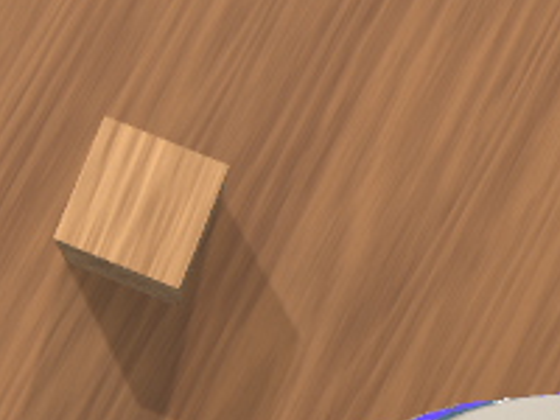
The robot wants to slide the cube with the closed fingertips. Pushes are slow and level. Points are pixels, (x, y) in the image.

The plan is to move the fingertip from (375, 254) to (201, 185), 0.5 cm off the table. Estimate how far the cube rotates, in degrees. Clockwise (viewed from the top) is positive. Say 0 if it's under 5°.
-18
